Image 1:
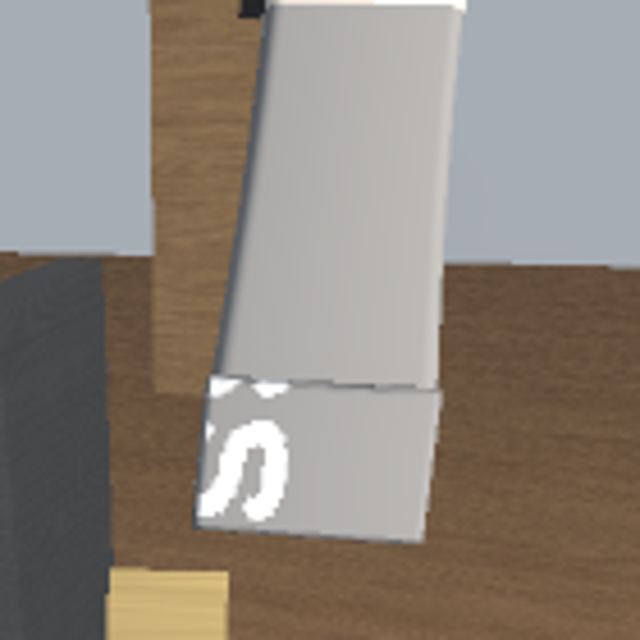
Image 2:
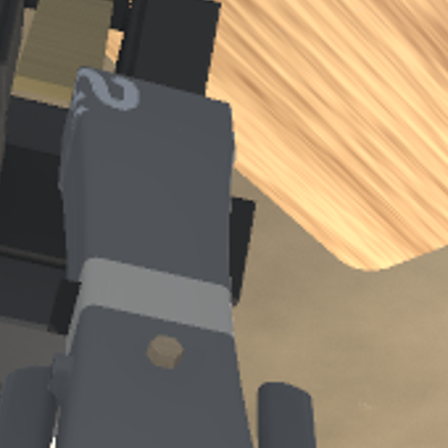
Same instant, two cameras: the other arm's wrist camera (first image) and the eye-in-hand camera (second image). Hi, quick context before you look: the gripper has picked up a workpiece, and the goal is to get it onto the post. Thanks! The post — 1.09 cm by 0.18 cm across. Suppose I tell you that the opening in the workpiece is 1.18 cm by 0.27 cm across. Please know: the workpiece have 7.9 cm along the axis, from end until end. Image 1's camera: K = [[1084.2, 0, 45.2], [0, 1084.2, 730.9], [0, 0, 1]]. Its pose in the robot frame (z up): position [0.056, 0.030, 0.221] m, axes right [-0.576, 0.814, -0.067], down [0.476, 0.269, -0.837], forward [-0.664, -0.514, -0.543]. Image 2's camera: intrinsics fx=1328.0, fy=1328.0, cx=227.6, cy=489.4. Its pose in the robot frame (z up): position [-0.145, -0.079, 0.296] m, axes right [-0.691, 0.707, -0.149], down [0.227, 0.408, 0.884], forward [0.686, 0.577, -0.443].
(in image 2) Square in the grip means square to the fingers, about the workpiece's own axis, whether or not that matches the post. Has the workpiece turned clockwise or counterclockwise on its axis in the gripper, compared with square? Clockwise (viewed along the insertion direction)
clockwise

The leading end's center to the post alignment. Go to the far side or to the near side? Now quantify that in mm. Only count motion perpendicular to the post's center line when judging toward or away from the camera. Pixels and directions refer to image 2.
0.4 mm to the near side

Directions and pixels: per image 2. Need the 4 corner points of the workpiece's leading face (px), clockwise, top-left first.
(79, 63), (232, 102), (209, 175), (61, 139)

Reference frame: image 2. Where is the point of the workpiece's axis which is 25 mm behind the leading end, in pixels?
(147, 224)

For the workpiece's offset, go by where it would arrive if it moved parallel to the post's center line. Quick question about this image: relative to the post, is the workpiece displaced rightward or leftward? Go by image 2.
It's displaced rightward.

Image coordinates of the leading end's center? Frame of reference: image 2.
(146, 121)

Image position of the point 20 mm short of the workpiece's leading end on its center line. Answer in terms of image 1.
(325, 307)

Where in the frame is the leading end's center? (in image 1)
(300, 536)

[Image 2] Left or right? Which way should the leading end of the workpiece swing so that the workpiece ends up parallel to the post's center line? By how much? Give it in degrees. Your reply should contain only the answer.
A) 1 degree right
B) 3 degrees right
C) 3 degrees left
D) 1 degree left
B

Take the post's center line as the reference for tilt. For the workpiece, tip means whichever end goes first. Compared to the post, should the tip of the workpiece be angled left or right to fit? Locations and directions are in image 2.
Right.

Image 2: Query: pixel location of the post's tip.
(55, 91)

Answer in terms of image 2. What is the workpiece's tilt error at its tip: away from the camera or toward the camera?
The tip is off by 7° toward the camera.

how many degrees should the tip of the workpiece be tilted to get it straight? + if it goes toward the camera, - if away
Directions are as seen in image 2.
-7°

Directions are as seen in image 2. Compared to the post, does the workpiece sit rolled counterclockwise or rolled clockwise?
clockwise

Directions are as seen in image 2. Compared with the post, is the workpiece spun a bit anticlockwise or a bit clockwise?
clockwise

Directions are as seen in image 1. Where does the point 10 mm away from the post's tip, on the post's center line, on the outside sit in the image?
(171, 462)

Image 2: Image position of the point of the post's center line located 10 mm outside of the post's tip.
(49, 118)

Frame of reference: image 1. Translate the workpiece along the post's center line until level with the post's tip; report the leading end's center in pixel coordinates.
(298, 573)

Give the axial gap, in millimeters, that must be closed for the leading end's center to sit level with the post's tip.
3.4 mm

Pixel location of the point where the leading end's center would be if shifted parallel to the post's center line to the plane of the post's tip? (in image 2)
(147, 112)

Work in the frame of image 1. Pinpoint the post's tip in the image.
(168, 571)

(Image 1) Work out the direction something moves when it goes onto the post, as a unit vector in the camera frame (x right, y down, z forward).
[-0.02, 1.00, 0.06]
